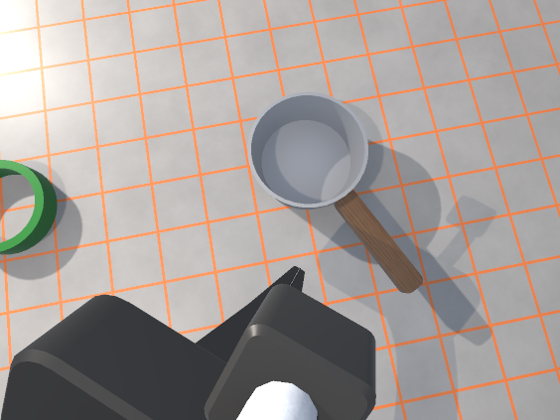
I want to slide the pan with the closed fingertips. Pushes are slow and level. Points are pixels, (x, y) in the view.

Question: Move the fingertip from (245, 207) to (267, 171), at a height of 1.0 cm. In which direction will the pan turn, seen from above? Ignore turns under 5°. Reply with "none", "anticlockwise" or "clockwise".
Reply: clockwise

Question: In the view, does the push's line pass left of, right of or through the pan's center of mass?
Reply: Left of it

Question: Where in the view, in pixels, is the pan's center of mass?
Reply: (311, 164)

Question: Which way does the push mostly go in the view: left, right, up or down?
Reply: up
